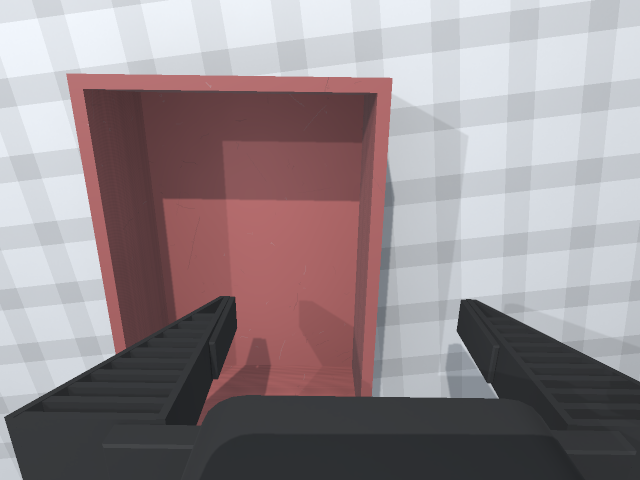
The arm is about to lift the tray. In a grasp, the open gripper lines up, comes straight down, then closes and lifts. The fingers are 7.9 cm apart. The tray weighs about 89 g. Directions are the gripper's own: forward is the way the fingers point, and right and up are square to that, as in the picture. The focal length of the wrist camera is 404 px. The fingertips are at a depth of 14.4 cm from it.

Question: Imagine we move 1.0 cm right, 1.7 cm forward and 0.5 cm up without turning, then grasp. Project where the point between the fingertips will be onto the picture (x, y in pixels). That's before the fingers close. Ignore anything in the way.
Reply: (370, 280)

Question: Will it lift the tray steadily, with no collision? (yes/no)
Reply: yes

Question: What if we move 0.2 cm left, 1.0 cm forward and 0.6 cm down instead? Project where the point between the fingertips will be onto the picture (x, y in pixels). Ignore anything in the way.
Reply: (340, 313)

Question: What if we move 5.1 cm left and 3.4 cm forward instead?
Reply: (225, 273)

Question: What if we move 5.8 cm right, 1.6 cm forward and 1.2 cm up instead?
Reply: (497, 266)
